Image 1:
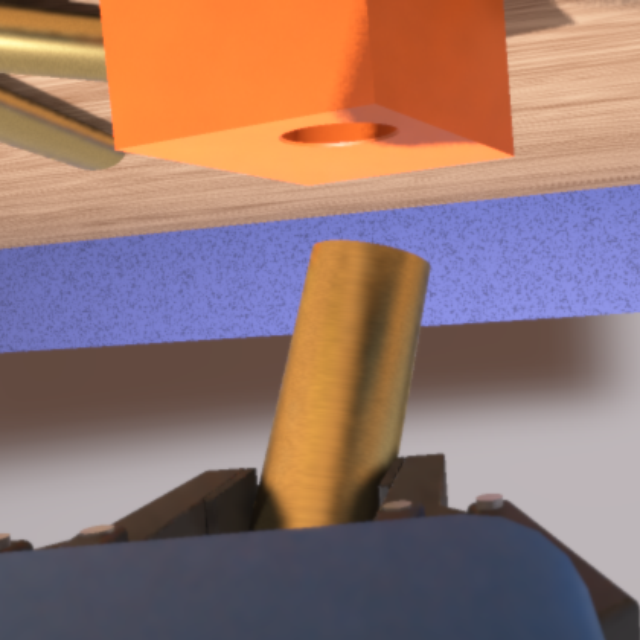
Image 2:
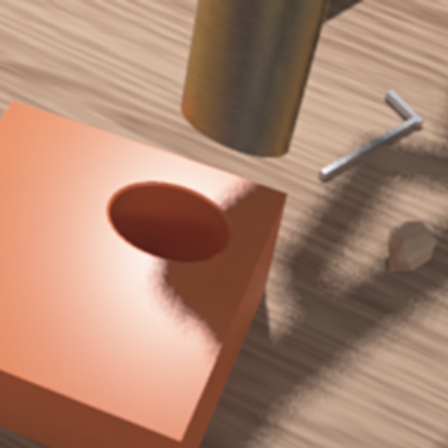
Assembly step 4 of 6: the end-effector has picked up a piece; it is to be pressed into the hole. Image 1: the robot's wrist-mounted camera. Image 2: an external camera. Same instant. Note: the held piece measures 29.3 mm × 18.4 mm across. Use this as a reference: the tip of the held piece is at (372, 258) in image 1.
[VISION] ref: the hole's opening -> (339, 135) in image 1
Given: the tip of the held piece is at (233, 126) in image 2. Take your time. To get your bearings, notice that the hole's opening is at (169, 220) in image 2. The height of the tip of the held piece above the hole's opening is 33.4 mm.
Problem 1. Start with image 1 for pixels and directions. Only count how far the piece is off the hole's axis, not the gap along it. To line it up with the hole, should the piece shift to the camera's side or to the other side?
the other side

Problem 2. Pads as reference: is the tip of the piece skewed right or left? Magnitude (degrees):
right, 11 deg

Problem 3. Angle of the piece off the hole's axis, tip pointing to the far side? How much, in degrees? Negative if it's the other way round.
19

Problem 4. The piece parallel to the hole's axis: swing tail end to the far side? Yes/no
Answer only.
yes

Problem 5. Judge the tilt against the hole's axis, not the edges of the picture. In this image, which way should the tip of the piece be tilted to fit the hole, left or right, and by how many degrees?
Left, 15 degrees

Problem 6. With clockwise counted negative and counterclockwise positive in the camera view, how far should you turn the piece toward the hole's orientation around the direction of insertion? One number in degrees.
+27°

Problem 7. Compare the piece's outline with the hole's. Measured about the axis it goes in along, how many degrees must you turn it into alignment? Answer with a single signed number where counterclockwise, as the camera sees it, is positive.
+27 degrees
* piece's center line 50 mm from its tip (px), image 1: (333, 453)
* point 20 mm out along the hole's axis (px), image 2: (169, 172)
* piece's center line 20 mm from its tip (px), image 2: (253, 36)
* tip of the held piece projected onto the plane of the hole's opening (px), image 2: (223, 214)
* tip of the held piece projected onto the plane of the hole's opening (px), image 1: (360, 123)
